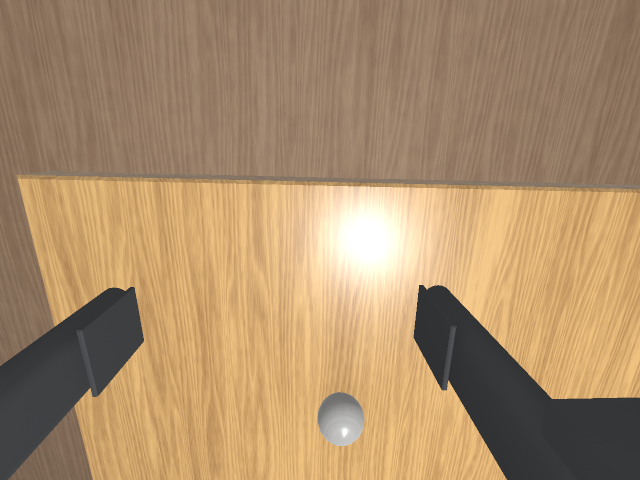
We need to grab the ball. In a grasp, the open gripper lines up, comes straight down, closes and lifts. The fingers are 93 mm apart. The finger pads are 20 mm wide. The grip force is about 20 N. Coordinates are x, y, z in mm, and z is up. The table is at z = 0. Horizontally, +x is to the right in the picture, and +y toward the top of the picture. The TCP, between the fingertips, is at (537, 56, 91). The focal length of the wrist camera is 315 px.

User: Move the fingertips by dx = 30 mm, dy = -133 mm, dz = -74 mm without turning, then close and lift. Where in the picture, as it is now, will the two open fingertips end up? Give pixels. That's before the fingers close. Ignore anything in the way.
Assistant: (272, 430) and (407, 427)

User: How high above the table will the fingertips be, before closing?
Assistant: 17 mm

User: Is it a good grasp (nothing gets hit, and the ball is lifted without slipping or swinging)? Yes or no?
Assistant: Yes

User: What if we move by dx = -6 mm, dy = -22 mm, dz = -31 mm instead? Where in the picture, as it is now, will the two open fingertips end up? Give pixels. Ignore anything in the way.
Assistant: (170, 323) and (377, 321)

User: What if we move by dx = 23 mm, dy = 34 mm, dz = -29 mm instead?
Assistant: (222, 197) and (455, 198)
